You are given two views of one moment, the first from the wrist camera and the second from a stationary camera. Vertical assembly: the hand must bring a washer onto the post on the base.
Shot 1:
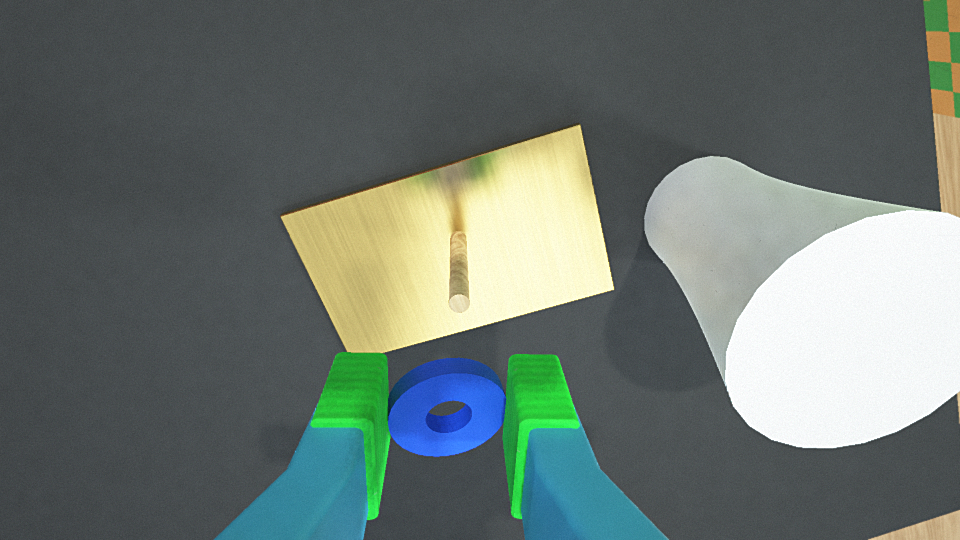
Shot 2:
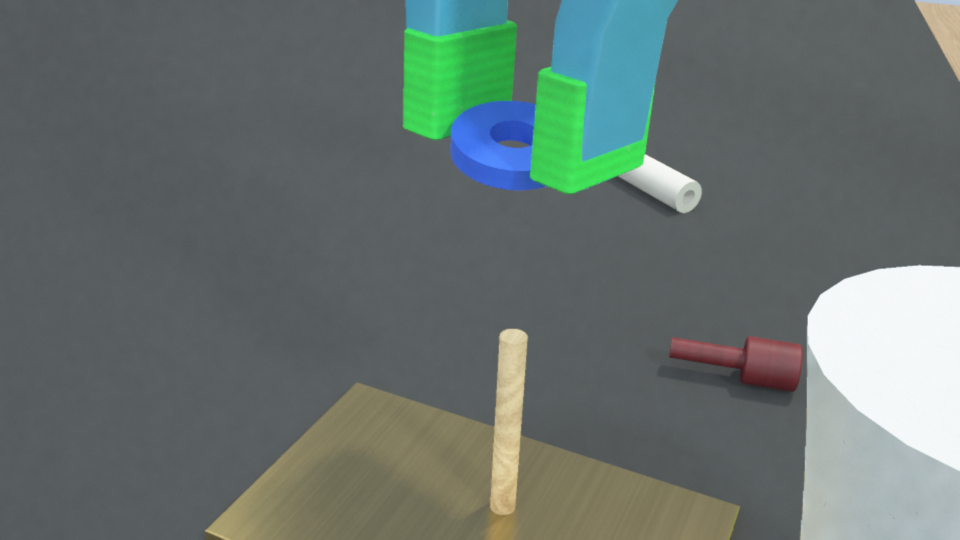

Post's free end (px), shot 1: (459, 303)
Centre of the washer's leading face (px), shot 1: (445, 400)
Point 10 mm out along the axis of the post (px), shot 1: (459, 321)
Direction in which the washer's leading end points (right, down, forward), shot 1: [-0.20, -0.55, 0.81]
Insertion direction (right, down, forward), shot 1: [-0.04, -0.43, 0.90]
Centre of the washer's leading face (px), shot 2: (512, 154)
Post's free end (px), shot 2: (513, 336)
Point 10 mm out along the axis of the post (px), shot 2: (516, 297)
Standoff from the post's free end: 42.5 mm
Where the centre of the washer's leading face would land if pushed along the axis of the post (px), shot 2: (502, 330)
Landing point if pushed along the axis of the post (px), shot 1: (448, 304)
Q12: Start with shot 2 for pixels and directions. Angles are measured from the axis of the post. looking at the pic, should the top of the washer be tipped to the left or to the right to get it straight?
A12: left
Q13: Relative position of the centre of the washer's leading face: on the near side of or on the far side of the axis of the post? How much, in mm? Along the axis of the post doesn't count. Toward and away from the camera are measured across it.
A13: Far side, 2.0 mm
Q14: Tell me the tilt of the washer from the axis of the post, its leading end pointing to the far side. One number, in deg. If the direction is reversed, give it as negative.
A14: 12
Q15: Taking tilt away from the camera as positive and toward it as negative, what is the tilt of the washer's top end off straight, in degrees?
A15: -12°
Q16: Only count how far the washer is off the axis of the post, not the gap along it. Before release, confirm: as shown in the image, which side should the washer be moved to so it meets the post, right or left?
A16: Right
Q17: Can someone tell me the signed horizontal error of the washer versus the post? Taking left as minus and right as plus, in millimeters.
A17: -2.6 mm
